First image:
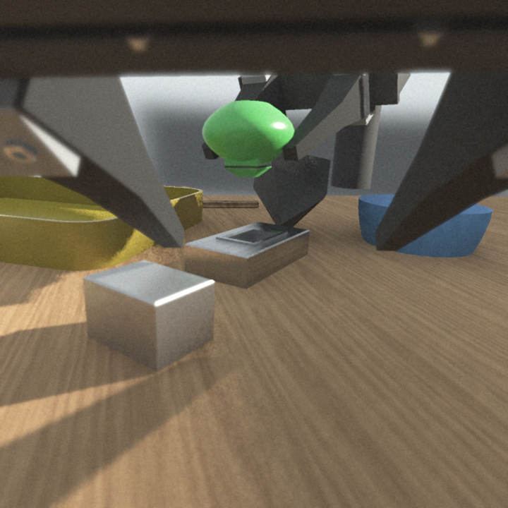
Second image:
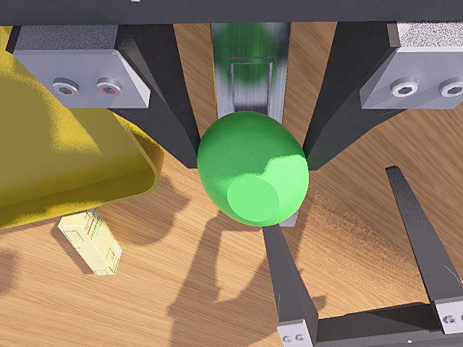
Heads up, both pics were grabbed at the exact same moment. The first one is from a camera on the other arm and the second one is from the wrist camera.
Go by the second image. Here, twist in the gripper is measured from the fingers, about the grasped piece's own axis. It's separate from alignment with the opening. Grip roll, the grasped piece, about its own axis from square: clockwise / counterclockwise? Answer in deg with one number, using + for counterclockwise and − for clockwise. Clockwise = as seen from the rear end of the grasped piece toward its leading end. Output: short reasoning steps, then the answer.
Across its leading end, its midline runs from [246, 144] to [261, 141]
Square in the fingers, that would run from [246, 142] to [261, 142]
So it's rolled about 15° counterclockwise
=> 15

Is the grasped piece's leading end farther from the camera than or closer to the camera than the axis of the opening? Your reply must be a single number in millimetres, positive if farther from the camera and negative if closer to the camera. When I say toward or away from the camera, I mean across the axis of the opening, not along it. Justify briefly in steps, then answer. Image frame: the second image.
The second image: leading end at [253, 142], opening at [251, 93]
The first image: leading end at [249, 176], opening at [253, 234]
Let g be the gap along the axis, d the offset away from the second image's camera, and s the offset to the right in the second image
s ≈ -0.4 mm
In the second image it looks 21.1 mm out along the axis: 0.51 g + 0.86 d = 21.1
In the first image it looks 28.1 mm out along the axis: 0.97 g - 0.21 d - 0.1 s = 28.1
Solving: g = 30.3 mm, d = 6.5 mm
=> 6.5

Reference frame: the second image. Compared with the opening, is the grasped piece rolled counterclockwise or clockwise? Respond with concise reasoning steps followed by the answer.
Across its leading end, its midline runs from [246, 144] to [261, 141]
Matched to the opening, that would run from [246, 142] to [261, 142]
So it's rolled about 15° counterclockwise
=> Counterclockwise

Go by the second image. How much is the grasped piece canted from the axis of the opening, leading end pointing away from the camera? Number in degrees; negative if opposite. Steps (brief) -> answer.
Leading end at [253, 142]
30 mm back along its center line: [253, 193]
If it were straight, that would be at [257, 193]
The difference has a component of 0.4 px closer to the camera
At about 1.8 px/mm, that's 0.4 / 1.8 = 0.2 mm
Its rear end leans asin(0.2 / 30) = 0° that way
=> 0

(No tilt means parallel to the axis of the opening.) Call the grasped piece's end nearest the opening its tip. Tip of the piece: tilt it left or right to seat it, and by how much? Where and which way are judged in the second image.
Left by 3°

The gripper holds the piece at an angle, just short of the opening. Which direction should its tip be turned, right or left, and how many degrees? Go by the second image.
Left, 3 degrees

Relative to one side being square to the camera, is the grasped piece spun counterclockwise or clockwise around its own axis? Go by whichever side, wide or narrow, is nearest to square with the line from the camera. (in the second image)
Counterclockwise
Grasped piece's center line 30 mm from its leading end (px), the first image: [249, 112]
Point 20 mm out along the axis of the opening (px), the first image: [255, 196]
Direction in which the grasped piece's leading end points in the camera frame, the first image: [-0.01, 0.97, 0.25]
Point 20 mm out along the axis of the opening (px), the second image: [253, 116]
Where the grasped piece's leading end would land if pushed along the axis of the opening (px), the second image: [251, 104]
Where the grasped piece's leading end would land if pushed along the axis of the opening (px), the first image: [246, 236]

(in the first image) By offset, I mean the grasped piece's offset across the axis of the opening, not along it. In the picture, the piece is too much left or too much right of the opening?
Too much left

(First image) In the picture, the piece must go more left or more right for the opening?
More right
